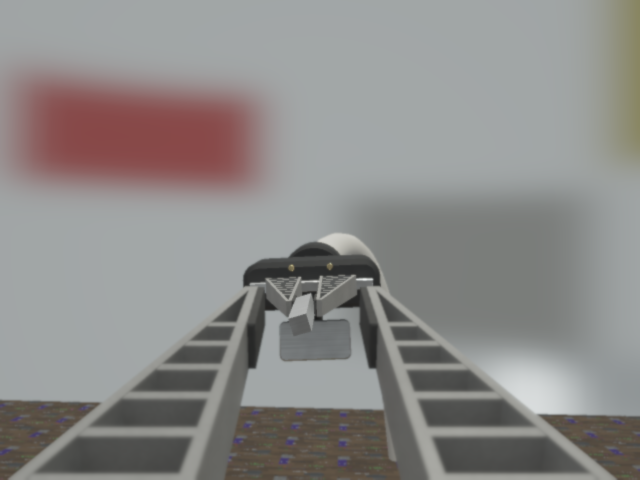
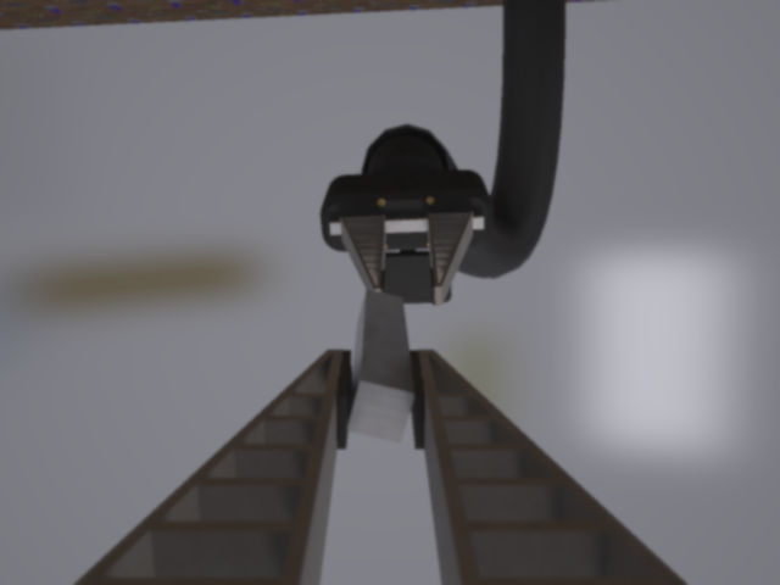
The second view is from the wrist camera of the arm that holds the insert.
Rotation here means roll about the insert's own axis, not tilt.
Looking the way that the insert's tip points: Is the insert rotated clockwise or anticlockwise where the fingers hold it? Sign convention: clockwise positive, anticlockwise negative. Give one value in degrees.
14

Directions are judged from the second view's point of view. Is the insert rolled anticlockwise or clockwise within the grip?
clockwise

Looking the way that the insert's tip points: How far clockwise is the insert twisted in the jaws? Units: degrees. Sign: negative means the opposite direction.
14

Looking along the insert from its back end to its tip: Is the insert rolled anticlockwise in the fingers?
no
